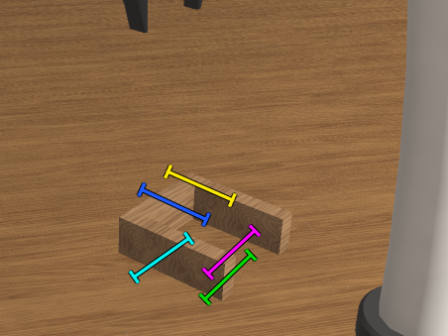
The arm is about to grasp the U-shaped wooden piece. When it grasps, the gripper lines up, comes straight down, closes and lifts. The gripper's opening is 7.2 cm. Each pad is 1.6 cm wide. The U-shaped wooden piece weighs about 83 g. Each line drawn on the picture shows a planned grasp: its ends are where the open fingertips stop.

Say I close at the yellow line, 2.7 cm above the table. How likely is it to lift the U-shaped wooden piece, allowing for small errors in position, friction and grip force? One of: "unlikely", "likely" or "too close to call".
unlikely
